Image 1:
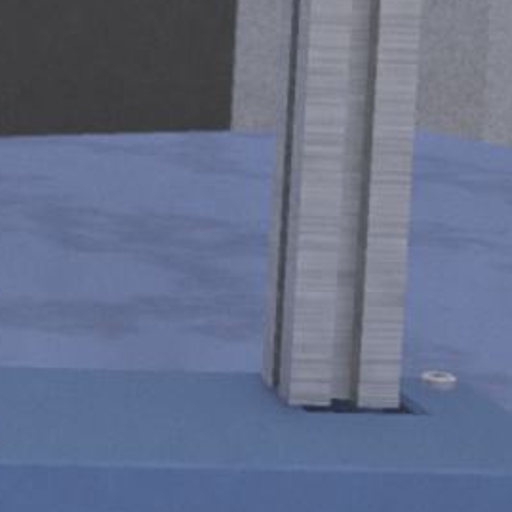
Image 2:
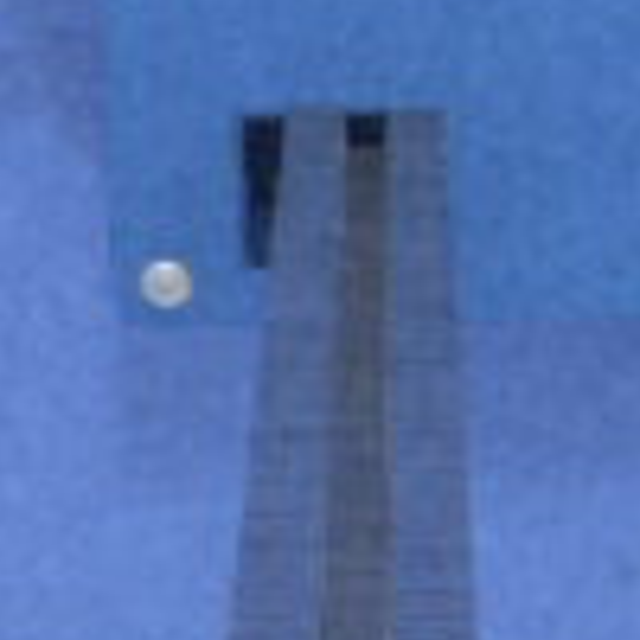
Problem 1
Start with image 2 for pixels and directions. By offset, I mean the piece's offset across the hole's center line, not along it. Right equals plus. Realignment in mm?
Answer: -3.7 mm
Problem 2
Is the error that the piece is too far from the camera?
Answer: No
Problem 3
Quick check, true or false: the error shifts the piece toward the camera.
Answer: True
